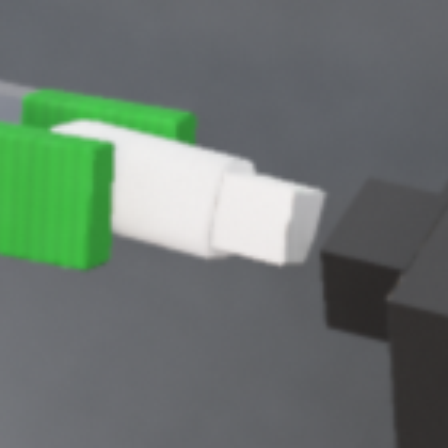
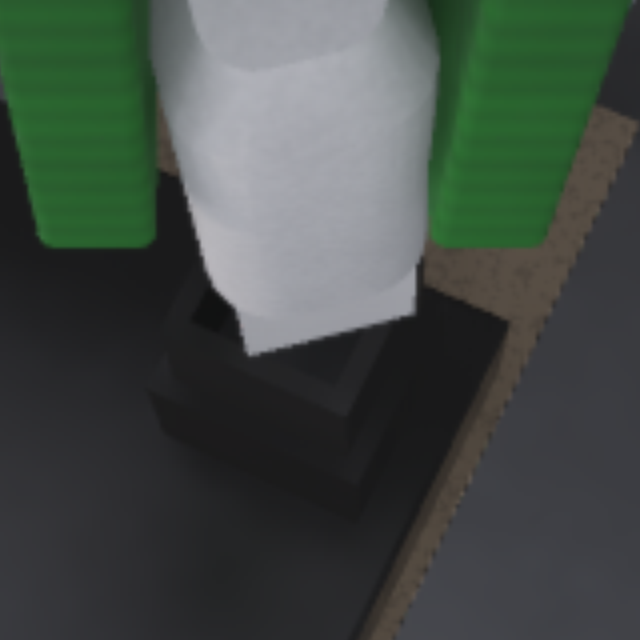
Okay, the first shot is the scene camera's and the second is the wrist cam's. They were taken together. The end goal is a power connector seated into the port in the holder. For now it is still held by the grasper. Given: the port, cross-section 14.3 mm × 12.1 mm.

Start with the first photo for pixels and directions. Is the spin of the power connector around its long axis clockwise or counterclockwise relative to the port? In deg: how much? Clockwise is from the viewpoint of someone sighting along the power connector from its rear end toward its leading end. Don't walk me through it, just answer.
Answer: Counterclockwise, 40°
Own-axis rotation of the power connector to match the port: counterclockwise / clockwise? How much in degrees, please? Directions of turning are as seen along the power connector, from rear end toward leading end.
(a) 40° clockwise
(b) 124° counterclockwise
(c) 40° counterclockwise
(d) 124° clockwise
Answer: a
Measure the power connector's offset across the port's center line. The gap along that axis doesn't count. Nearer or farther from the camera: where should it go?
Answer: nearer
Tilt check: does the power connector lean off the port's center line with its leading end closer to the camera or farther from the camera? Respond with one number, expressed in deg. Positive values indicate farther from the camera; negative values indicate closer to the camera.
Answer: 1
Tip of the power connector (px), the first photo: [301, 227]
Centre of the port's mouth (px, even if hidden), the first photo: [347, 251]
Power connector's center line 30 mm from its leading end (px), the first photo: [132, 184]
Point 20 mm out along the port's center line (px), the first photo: [233, 223]
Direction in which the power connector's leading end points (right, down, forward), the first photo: [0.95, 0.21, -0.24]
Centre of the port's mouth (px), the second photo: [292, 295]
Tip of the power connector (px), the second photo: [313, 270]
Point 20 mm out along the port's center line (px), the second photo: [282, 201]
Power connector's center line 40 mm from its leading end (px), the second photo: [288, 31]
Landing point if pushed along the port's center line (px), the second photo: [315, 309]
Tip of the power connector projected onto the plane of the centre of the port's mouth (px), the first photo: [353, 240]
